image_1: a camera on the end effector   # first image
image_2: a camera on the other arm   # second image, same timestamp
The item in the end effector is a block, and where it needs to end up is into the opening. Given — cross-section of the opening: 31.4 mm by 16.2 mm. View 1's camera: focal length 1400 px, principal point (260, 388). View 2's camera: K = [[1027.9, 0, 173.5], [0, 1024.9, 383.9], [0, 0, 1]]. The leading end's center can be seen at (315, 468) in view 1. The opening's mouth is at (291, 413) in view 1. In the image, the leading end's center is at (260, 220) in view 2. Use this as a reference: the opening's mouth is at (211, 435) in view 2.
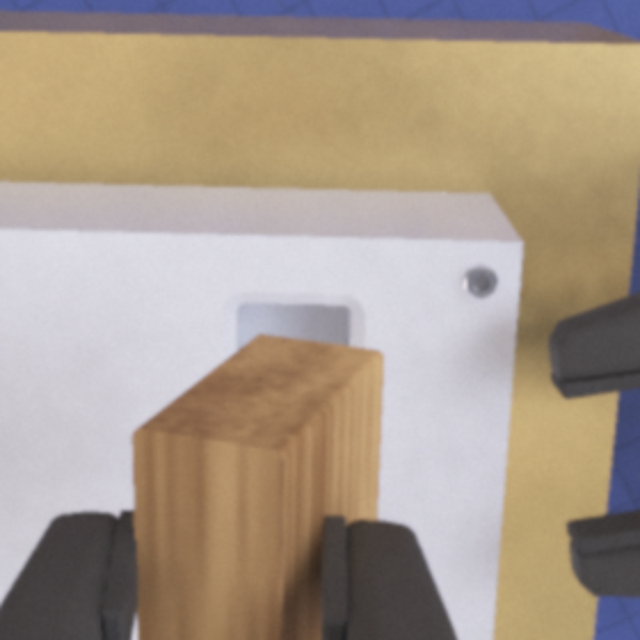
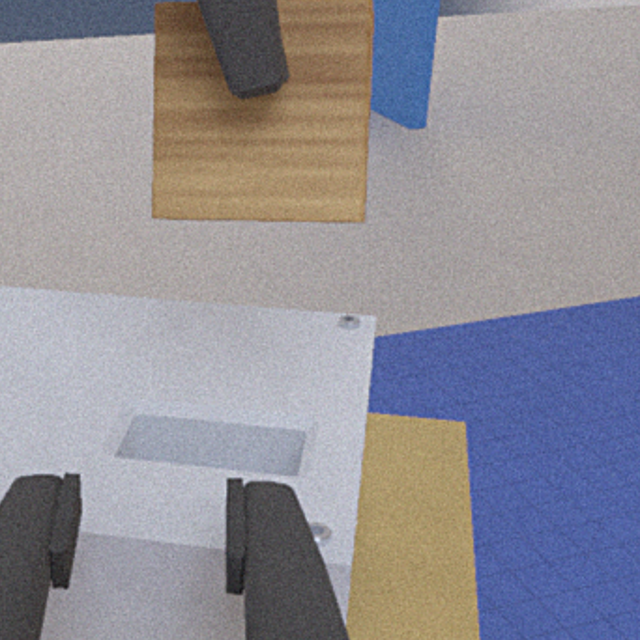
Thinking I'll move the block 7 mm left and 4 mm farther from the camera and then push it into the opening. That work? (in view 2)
Not yet. Tilt the block's back end 20° closer to the camera, pivoting on its leading end. Then make that move, and slide it straight in.
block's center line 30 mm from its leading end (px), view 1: (207, 586)
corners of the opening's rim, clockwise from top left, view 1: (236, 305), (351, 308), (343, 516), (233, 513)
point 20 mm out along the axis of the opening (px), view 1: (289, 464)
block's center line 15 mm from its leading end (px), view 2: (263, 118)
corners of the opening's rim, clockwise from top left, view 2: (135, 403), (307, 421), (297, 470), (111, 450)
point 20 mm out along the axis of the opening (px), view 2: (213, 331)
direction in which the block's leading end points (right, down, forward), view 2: [-0.02, 0.99, 0.14]
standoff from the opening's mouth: 41 mm
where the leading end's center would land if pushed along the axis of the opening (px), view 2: (252, 449)
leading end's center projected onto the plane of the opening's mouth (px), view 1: (314, 363)
